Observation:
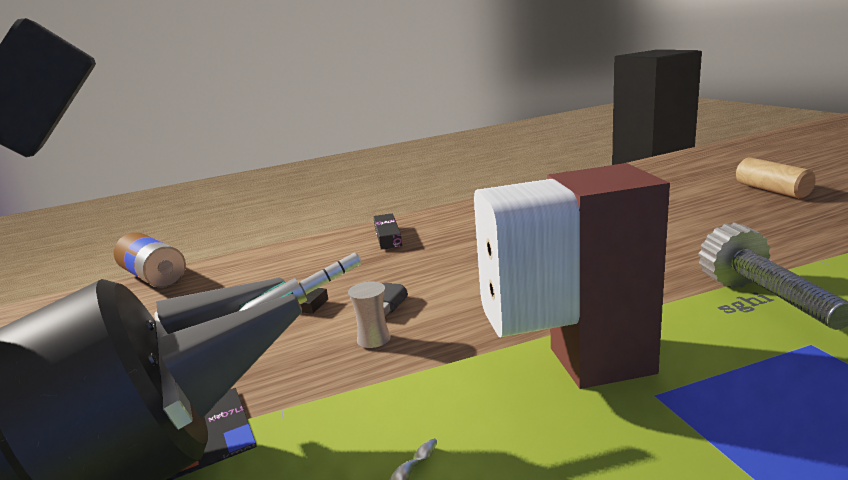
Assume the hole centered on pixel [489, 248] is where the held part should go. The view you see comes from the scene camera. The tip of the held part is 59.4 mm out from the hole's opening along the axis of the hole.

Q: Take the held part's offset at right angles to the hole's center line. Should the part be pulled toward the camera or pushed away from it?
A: pulled

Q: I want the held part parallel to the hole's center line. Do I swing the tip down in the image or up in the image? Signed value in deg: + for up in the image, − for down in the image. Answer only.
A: -19.4

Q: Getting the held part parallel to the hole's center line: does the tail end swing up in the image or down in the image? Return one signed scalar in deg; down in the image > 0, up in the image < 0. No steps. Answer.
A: -19.4

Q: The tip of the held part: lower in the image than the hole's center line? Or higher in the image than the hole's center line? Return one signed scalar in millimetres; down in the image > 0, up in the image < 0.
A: -5.3

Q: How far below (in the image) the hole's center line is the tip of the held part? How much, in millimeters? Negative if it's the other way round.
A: -5.3
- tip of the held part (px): (359, 257)
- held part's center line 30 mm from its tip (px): (300, 289)
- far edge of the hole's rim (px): (487, 249)
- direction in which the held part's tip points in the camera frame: [0.84, -0.46, 0.29]
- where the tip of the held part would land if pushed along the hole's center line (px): (483, 238)
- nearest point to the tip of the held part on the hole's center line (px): (361, 269)
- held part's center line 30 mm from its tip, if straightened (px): (293, 267)
